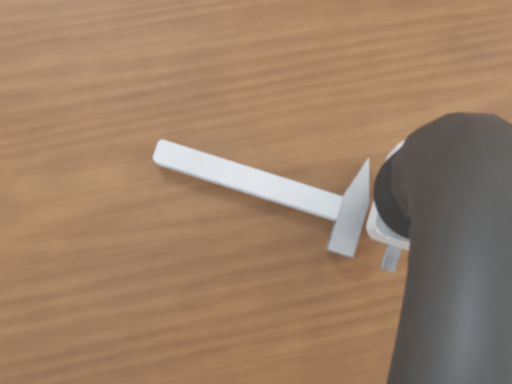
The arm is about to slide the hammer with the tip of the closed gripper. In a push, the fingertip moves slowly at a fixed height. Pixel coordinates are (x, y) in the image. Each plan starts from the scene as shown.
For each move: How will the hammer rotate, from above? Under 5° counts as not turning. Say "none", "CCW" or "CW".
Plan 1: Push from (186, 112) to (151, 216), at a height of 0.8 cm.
CCW
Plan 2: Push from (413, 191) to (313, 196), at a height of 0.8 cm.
CCW
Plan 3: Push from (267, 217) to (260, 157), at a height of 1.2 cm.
CW
